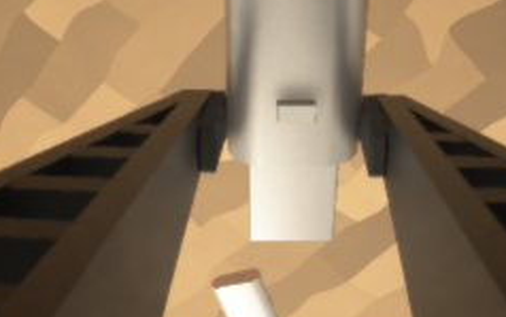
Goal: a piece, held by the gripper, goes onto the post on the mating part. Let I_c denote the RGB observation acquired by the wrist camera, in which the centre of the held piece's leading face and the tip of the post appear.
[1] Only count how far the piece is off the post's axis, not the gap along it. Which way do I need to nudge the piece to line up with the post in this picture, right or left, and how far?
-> Left, 11 mm
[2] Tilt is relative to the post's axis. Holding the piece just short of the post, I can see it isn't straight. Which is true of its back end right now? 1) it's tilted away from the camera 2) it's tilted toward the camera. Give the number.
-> 2
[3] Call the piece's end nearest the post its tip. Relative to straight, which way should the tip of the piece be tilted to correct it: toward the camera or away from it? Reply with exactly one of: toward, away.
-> toward
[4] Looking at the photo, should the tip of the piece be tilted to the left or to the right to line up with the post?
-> To the right.
